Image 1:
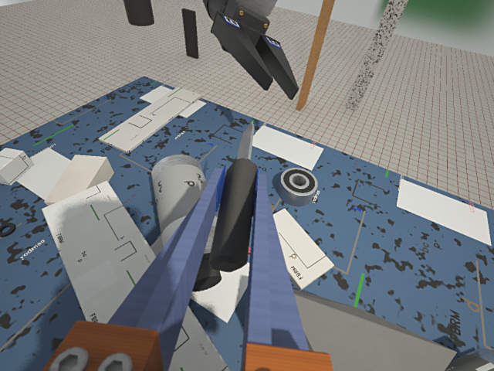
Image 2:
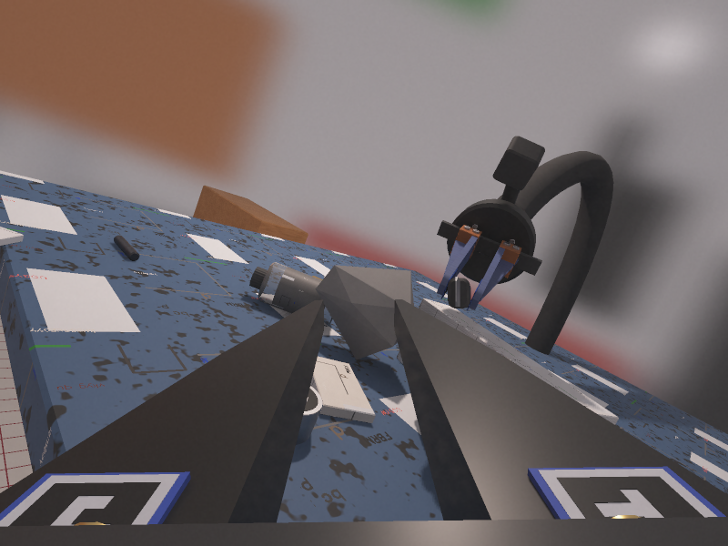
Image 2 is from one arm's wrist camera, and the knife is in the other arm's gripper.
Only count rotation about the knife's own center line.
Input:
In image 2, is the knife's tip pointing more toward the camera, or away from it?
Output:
Toward
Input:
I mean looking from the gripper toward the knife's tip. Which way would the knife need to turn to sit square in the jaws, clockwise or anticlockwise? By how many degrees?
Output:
Anticlockwise, 24.9°
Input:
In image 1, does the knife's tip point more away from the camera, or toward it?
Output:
Away
